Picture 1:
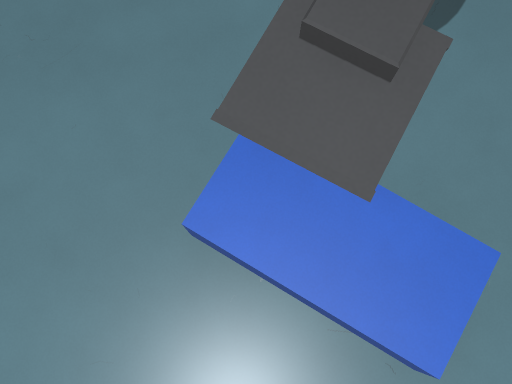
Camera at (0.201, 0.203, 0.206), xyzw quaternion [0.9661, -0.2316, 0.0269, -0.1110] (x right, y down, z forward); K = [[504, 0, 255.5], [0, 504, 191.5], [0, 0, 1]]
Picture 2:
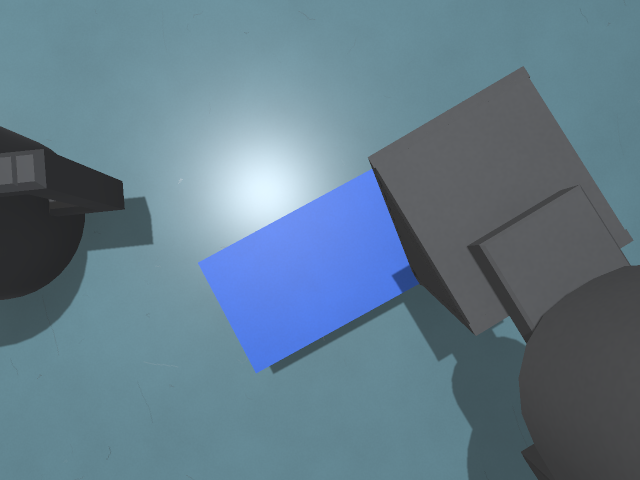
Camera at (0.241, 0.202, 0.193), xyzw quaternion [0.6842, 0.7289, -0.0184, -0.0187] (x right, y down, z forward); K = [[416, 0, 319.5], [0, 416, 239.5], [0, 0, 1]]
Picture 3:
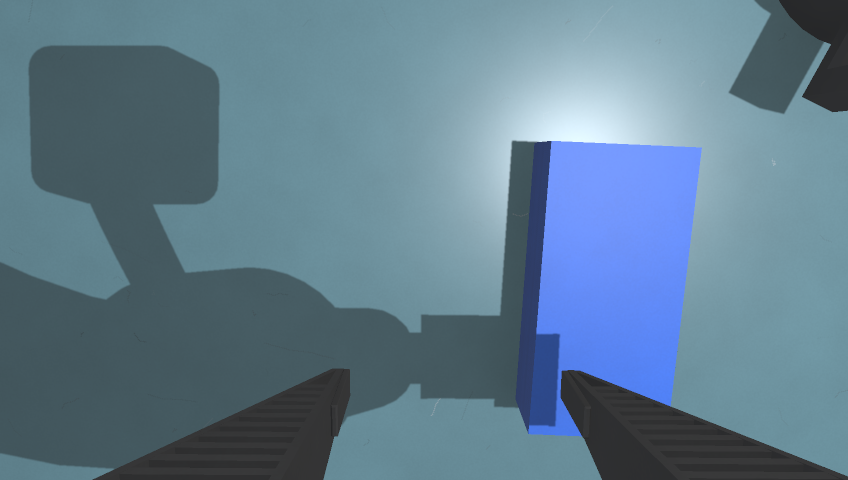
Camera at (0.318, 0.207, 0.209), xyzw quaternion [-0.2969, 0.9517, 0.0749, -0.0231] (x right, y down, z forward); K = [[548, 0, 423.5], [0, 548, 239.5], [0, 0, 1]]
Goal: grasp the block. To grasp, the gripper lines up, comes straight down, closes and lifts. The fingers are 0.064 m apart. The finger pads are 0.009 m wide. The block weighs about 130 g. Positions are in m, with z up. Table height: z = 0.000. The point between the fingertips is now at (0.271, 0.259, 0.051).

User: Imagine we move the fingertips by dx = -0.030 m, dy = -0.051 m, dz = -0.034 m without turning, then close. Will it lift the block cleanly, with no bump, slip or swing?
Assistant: Yes

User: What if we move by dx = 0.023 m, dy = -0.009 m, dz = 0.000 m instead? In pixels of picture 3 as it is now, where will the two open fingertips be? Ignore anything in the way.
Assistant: (303, 317) and (518, 319)

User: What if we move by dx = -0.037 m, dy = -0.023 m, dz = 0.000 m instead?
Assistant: (492, 389) and (702, 390)
